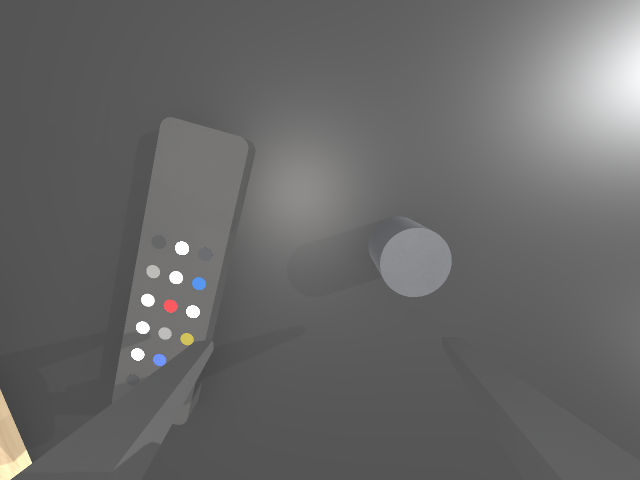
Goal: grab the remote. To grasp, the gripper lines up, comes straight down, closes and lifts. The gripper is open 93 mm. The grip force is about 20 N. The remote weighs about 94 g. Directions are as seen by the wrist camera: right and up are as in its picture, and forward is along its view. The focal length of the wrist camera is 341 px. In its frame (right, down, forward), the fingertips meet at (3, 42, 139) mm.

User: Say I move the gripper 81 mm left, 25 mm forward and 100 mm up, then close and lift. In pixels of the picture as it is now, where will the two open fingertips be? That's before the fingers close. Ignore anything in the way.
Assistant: (62, 120) and (254, 115)

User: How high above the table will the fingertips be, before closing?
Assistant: 14 mm

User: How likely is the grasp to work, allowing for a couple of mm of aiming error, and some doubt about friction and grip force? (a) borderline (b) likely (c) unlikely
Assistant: c

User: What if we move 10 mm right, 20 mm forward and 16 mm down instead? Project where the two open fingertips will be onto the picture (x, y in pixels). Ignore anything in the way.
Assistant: (249, 364) and (448, 361)

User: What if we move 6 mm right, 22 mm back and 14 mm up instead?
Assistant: (210, 324) and (482, 320)

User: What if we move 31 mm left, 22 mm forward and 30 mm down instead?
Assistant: (162, 392) and (359, 390)

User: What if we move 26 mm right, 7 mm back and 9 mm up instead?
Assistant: (276, 326) and (517, 323)
